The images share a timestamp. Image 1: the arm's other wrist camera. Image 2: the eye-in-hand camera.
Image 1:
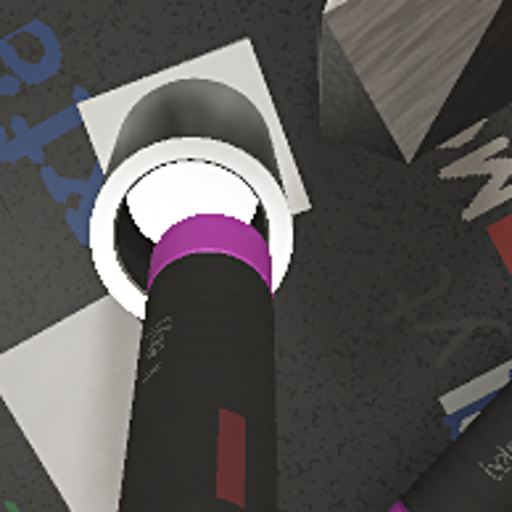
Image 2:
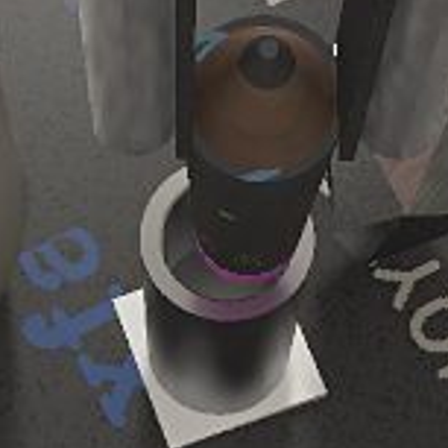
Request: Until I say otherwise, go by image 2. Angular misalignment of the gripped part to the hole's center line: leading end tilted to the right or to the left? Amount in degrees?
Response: 0.2 degrees right

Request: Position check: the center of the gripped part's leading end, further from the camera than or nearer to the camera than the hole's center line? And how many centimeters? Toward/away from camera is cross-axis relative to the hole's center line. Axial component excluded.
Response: 0.19 cm nearer

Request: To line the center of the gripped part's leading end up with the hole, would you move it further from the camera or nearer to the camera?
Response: further

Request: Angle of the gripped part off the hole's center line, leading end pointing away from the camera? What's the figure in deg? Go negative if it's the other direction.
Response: 13.1

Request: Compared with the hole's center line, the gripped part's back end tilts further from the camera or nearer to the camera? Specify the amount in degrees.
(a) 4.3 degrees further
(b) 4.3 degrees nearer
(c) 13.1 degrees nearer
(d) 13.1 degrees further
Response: c

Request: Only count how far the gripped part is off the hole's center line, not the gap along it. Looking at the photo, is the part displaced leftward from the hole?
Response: No

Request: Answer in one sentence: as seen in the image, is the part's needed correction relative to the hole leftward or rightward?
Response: Its needed correction is leftward.
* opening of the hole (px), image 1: (190, 235)
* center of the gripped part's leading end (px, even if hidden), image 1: (211, 263)
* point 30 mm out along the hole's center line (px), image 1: (188, 285)
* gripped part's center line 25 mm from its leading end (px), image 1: (207, 346)
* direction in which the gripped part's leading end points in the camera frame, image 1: [0.18, -0.43, 0.89]
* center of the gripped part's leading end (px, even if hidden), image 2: (247, 231)
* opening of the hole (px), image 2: (227, 237)
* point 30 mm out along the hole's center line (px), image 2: (232, 175)
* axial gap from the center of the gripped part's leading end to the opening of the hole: 0.90 cm
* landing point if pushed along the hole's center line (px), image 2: (245, 248)
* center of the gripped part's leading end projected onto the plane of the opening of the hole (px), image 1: (211, 249)

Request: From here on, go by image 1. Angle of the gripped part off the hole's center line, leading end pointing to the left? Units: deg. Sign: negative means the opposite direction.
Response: -1.2
